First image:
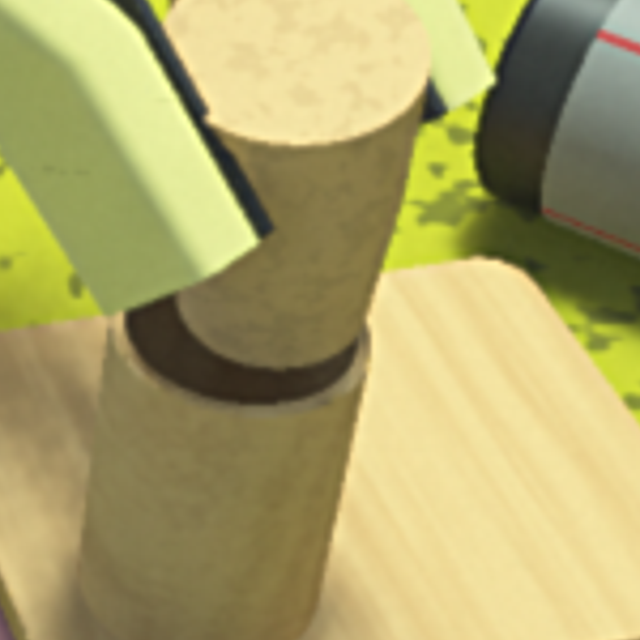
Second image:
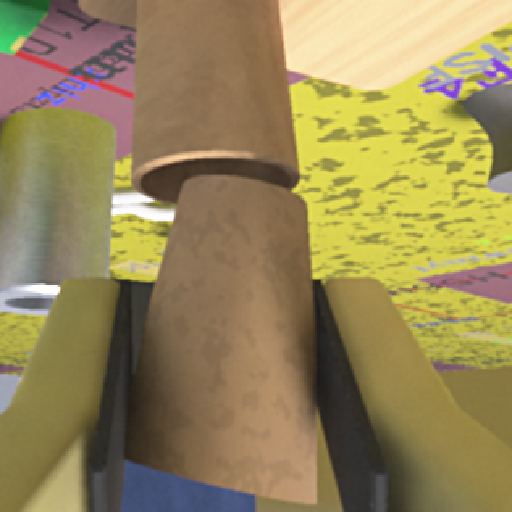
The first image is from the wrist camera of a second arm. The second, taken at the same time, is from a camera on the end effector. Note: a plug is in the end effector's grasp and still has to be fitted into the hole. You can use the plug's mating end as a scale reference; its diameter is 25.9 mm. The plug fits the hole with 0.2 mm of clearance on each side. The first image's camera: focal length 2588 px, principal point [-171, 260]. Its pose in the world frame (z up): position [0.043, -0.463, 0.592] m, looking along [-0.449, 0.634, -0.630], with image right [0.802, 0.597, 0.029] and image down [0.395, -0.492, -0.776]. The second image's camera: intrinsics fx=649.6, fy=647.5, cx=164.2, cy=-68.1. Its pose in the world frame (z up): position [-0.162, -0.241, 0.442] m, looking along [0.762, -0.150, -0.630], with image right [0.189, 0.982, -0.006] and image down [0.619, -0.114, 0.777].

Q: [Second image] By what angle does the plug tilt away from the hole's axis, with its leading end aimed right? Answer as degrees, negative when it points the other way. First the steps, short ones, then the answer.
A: Leading end at [243, 196]
30 mm back along its center line: [221, 408]
If it were straight, that would be at [258, 412]
The difference has a component of 36.9 px left
At about 6.97 px/mm, that's 36.9 / 6.97 = 5.3 mm
Its tail end leans asin(5.3 / 30) = 10° that way, so its leading end points right
So: 10
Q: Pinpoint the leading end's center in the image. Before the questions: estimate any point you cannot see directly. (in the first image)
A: [273, 295]
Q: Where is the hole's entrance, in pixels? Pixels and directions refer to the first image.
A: [240, 326]
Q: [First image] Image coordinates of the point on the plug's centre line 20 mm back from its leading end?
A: [283, 171]
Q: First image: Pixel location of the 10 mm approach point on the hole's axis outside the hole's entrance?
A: [252, 257]
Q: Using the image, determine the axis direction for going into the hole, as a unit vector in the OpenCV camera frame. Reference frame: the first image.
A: [-0.03, 0.78, 0.63]
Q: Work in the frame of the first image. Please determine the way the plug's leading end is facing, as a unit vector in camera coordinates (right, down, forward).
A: [0.07, 0.67, 0.74]
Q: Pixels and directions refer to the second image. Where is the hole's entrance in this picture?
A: [215, 184]
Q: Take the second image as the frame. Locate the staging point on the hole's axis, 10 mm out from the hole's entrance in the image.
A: [217, 246]
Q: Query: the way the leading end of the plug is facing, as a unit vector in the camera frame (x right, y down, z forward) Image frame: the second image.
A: [0.18, -0.79, 0.59]
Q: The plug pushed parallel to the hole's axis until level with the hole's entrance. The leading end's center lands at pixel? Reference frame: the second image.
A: [243, 184]
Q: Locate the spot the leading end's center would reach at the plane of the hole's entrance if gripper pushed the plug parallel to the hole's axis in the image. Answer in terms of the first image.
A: [270, 309]
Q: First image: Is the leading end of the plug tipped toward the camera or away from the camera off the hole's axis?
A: away
